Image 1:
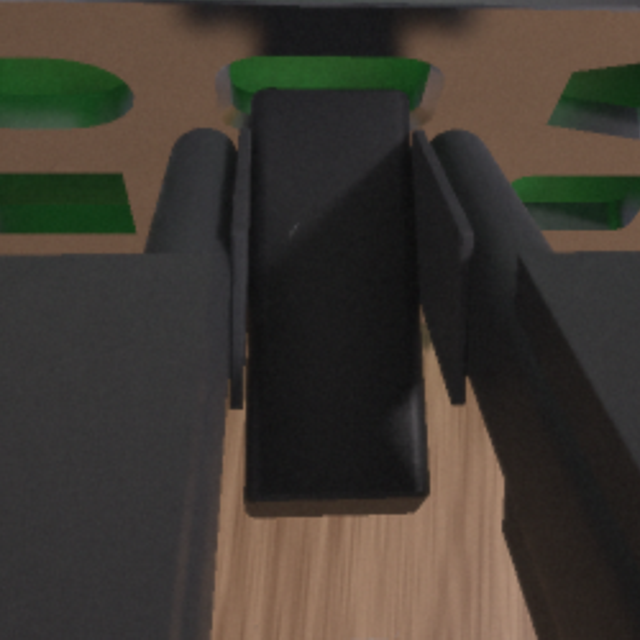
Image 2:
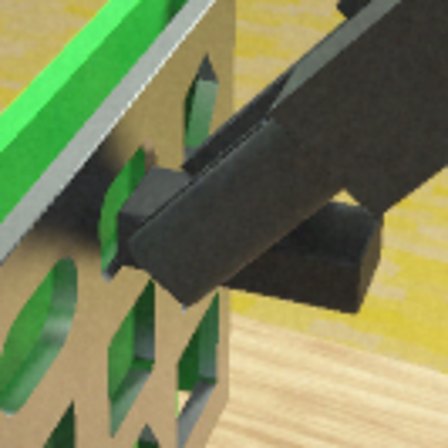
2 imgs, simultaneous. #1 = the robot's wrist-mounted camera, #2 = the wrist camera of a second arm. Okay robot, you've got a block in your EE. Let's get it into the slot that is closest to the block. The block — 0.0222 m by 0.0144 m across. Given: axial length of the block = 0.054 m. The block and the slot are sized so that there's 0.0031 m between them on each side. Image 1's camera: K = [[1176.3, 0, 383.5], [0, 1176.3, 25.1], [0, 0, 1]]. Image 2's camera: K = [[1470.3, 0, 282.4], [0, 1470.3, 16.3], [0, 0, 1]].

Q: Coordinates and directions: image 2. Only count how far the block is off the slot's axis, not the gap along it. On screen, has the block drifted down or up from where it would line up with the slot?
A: Down

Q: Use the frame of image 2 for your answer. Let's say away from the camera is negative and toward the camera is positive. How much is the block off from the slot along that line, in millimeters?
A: -1 mm

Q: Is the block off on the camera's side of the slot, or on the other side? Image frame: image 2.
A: the other side
